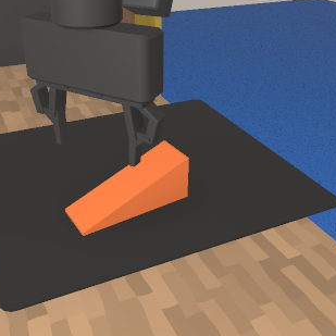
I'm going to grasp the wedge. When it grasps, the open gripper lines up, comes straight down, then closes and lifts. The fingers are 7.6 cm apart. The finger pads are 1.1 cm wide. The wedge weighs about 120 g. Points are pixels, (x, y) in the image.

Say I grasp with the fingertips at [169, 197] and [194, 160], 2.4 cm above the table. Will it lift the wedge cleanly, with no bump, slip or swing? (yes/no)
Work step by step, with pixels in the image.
Way in: clear.
The fingers overlap it by 2.3 cm from their tips.
They meet a corner or a slope.
That's too steep for friction to hold.
Answer: no
